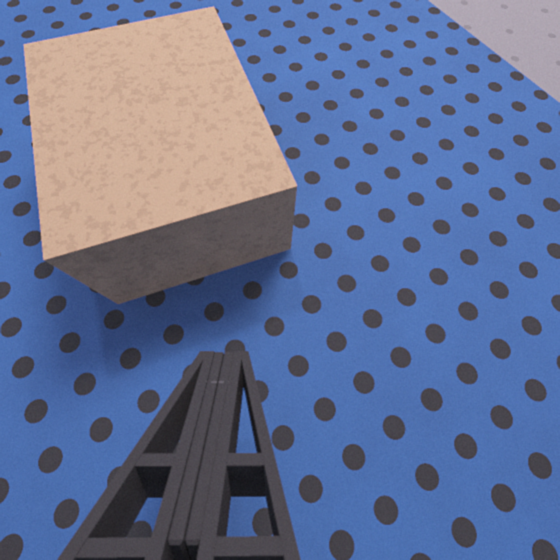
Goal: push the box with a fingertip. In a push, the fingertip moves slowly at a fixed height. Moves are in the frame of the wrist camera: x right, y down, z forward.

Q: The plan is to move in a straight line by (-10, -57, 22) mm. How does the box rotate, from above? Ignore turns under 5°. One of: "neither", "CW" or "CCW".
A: CCW

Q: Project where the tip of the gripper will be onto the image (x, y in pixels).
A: (209, 184)

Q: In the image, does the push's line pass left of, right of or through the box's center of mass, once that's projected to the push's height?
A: Right of it

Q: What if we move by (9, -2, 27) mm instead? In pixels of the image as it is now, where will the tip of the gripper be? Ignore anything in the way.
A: (263, 338)
